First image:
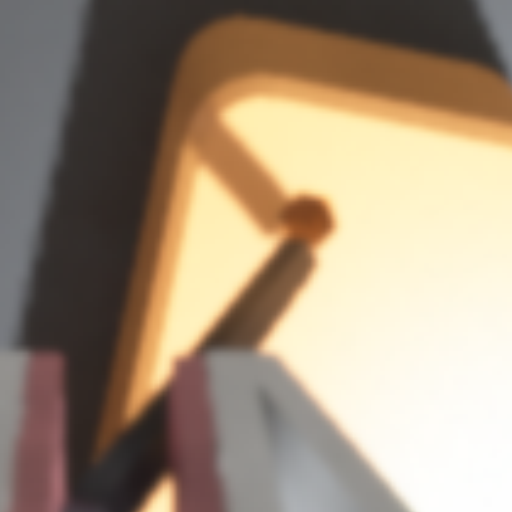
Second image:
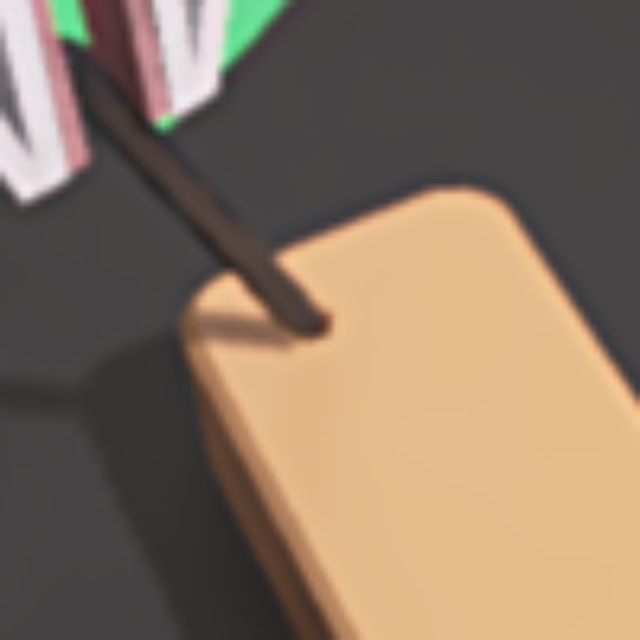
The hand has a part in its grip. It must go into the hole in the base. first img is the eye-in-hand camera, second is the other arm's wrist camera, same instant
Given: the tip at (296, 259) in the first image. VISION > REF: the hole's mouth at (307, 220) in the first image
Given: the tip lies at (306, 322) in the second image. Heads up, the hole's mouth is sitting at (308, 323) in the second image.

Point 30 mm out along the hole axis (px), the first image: (369, 409)
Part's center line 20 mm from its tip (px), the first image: (224, 353)
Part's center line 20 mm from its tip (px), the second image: (205, 213)
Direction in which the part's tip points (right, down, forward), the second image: [0.36, 0.57, 0.74]
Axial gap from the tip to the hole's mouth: 0.0029 m
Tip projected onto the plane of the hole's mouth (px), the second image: (309, 343)
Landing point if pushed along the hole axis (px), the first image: (292, 245)
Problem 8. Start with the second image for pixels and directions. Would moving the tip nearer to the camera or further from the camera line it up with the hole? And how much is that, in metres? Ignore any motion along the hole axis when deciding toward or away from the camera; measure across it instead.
0.0023 m further
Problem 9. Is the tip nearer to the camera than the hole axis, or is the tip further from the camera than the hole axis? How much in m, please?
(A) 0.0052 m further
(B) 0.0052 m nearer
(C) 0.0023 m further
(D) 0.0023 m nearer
D
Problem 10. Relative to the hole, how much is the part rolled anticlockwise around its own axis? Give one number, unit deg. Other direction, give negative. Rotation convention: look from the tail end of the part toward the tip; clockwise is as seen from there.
12
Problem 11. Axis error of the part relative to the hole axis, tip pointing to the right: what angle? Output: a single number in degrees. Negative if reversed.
20
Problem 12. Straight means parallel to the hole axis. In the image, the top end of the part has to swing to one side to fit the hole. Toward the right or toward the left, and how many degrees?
Toward the right, 20°
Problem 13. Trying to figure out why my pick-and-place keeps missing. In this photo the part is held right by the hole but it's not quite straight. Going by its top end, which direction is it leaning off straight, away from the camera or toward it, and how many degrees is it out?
Toward the camera, 6°
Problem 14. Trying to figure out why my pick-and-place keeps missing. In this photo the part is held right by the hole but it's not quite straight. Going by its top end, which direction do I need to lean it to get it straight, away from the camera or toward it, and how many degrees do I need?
Away from the camera, 6°
